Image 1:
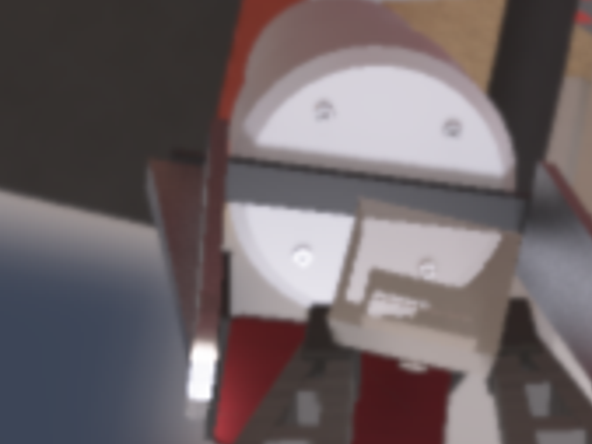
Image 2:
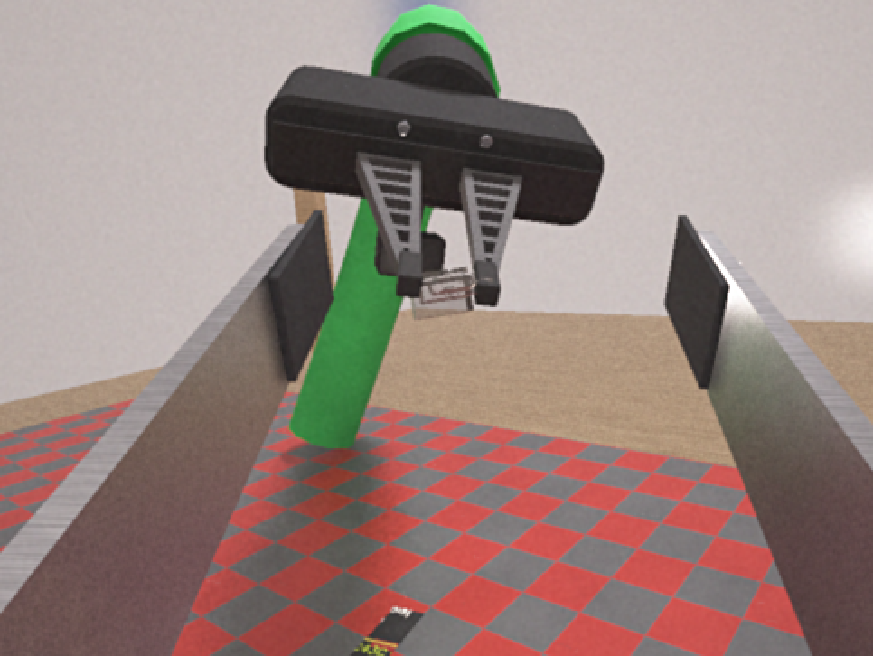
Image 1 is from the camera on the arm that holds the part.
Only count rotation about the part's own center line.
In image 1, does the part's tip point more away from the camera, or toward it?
Away
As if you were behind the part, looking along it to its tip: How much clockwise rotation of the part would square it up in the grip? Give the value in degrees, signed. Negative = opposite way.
-14
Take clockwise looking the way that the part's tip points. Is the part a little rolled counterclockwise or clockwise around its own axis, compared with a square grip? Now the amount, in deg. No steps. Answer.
14° clockwise
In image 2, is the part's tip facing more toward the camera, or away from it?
Toward
